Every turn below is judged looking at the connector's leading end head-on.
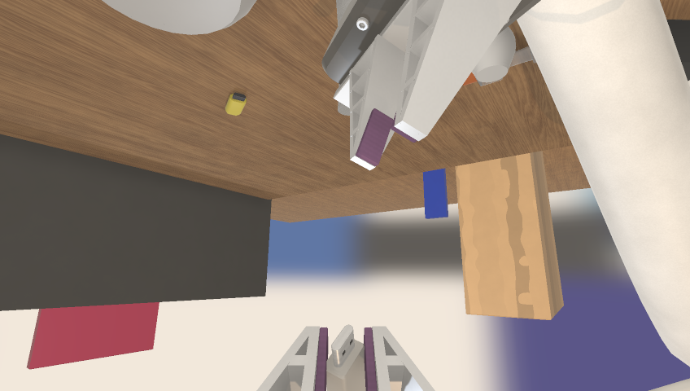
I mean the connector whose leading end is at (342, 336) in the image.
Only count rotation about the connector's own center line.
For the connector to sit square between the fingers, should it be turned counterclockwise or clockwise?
counterclockwise
